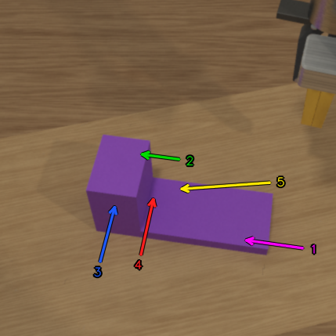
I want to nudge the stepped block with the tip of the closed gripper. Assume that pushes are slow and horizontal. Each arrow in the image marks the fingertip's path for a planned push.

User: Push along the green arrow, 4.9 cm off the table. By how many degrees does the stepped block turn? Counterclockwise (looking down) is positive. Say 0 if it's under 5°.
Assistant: 15
